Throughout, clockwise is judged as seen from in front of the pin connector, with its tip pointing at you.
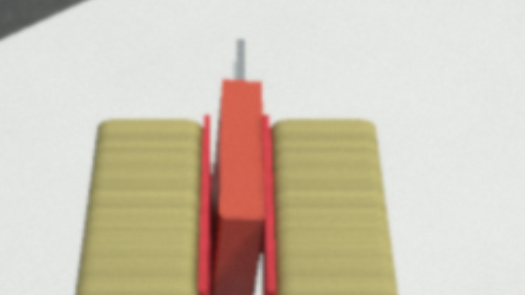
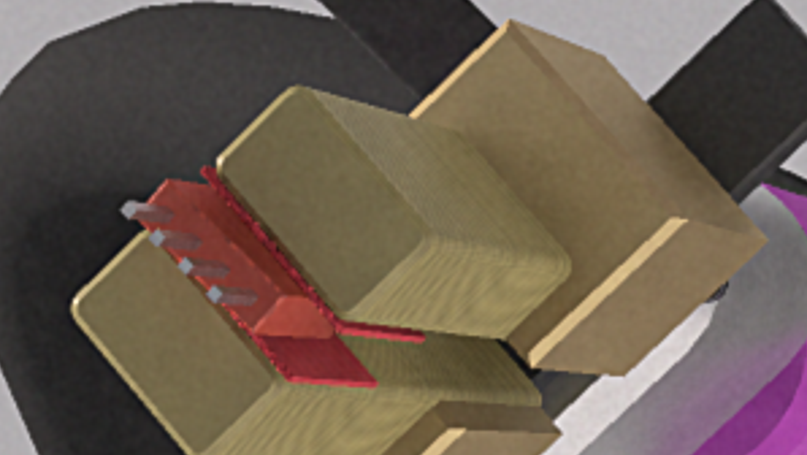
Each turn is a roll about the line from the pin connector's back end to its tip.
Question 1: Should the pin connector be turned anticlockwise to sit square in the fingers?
no
